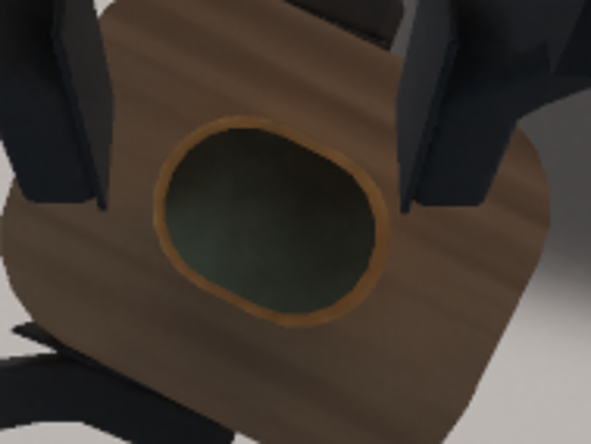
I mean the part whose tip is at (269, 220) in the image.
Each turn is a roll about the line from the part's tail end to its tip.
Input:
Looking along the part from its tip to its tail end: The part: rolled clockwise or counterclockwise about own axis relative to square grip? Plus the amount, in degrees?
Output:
4° clockwise
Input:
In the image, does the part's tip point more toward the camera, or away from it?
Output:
Toward
